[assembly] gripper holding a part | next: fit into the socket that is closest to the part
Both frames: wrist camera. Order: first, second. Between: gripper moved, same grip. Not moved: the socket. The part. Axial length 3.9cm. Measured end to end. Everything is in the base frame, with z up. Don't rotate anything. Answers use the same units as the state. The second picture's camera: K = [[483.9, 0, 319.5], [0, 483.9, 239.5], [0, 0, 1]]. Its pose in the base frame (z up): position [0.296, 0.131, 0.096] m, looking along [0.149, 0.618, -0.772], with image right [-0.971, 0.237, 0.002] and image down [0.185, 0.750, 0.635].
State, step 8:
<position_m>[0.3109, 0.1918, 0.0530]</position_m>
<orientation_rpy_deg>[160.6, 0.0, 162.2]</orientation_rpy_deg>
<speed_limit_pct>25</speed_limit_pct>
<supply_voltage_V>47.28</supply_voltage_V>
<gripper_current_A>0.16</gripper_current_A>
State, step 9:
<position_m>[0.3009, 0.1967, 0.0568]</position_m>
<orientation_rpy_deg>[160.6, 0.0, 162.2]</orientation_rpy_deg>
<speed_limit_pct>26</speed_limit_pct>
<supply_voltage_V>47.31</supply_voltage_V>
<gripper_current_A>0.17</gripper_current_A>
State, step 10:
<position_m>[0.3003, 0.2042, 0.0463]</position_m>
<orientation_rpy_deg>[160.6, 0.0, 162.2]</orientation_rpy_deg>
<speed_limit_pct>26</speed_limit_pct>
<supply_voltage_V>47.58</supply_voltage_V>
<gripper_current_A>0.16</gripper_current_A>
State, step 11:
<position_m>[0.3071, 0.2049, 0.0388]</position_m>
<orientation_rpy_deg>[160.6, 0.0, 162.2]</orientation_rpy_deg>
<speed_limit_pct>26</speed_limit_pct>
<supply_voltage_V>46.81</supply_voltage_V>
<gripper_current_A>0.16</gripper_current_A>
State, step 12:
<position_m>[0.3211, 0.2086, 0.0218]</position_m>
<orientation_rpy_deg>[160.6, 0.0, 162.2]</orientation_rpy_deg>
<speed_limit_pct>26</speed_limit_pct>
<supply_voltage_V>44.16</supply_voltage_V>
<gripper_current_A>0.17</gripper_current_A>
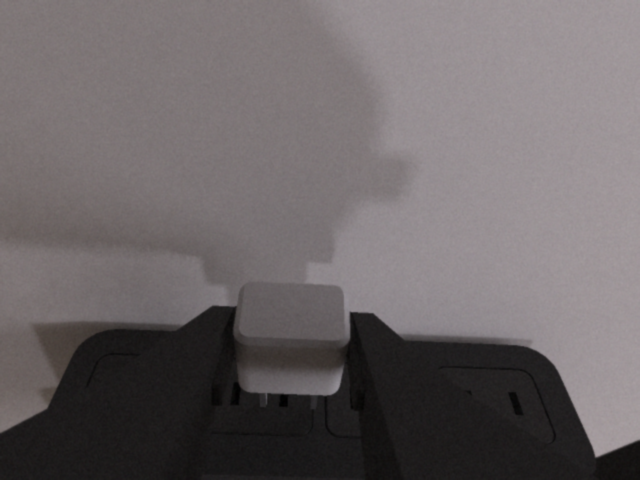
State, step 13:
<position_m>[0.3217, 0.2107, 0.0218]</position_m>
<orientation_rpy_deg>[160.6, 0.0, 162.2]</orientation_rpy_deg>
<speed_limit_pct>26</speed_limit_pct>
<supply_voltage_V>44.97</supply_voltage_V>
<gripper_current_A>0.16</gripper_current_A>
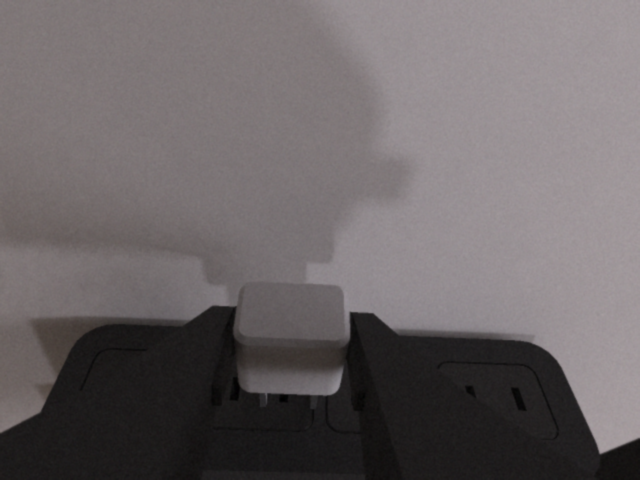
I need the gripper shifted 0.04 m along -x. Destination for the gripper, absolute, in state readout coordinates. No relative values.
[0.2817, 0.2107, 0.0218]

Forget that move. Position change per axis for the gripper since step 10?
[0.0214, 0.0065, -0.0245]
